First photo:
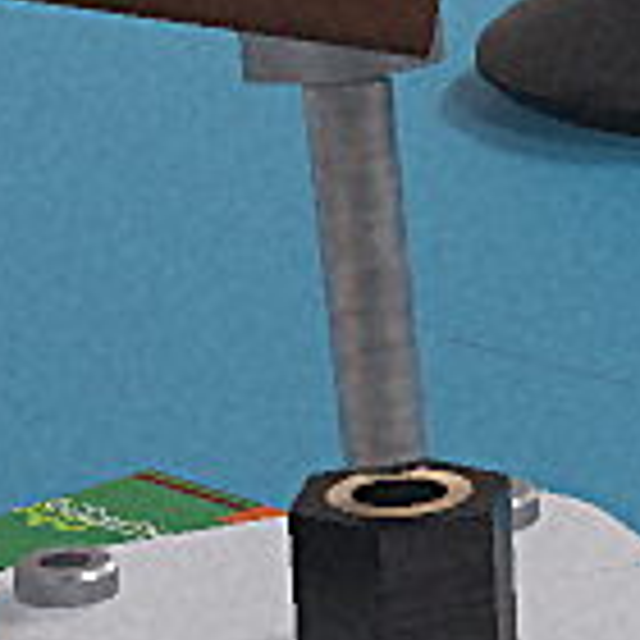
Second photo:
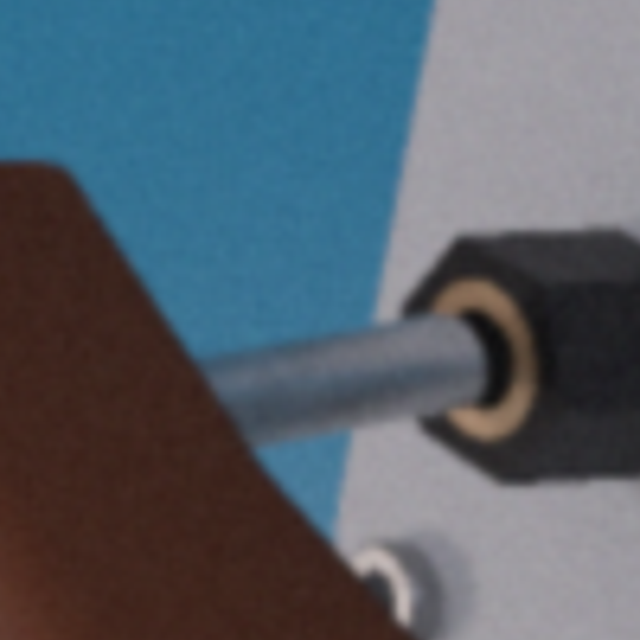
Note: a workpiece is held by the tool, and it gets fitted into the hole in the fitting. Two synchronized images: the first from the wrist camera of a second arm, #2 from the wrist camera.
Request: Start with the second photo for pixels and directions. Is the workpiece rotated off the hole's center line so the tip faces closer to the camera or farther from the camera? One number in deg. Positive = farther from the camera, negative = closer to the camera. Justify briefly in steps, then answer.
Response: If it were straight, the workpiece would be seen about 51° from end-on
It's seen about 54° from end-on
Its rear end leans 54 - 51 = 3° farther from the camera, so its tip points closer to the camera
Final answer: -3
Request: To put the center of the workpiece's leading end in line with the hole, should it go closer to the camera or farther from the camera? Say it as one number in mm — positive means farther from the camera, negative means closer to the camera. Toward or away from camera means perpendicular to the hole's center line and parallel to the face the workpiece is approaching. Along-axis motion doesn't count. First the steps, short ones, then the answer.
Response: The second photo: tip at (464, 358), hole at (479, 359)
The first photo: tip at (389, 470), hole at (399, 492)
Let g be the gap along the axis, d the offset away from the second photo's camera, and s the offset downward in the second photo
s ≈ -0.1 mm
In the second photo it looks 0.6 mm out along the axis: 0.78 g + 0.63 d = 0.6
In the first photo it looks -0.4 mm across the axis (right is positive): 0.7 d - 0.72 s = -0.4
Solving: g = 1.3 mm, d = -0.7 mm
Final answer: 0.7
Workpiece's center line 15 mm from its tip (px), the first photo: (352, 136)
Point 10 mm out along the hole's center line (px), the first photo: (386, 277)
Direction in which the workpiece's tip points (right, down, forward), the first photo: [0.11, 0.98, 0.19]
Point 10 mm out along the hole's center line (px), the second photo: (275, 369)
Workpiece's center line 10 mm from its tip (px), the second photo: (256, 396)
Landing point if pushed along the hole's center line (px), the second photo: (489, 357)
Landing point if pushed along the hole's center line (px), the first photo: (390, 496)
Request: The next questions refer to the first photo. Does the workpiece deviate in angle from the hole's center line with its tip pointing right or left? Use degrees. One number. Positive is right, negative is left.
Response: 3
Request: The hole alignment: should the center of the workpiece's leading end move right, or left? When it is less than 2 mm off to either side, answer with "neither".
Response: neither
